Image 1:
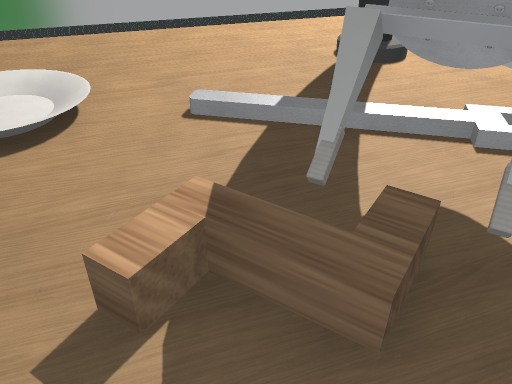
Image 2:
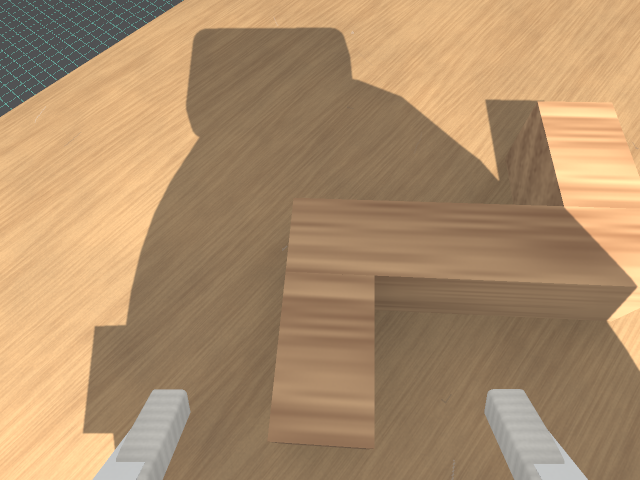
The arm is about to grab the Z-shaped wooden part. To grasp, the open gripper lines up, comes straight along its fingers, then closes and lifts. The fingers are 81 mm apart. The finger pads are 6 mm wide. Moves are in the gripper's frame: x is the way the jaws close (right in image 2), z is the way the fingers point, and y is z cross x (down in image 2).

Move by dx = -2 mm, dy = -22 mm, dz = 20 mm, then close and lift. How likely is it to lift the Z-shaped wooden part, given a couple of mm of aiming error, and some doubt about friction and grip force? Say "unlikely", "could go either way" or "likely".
could go either way

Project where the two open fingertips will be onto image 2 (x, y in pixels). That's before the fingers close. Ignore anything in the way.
(192, 295) and (462, 292)

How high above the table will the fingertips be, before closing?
35 mm

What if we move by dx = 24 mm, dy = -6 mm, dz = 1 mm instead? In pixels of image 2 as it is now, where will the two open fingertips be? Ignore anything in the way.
(274, 382) and (579, 382)

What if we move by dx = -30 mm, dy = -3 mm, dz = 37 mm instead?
(138, 318) and (363, 316)
